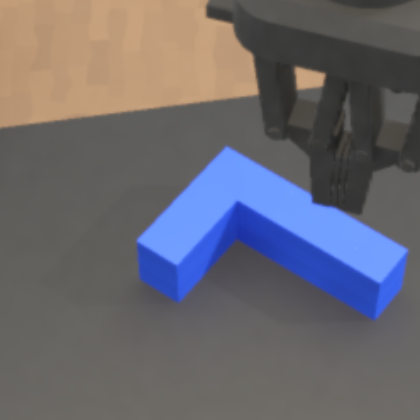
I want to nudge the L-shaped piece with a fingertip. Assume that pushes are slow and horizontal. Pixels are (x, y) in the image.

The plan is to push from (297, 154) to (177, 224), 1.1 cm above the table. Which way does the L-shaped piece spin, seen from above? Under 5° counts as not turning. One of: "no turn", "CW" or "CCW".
CCW
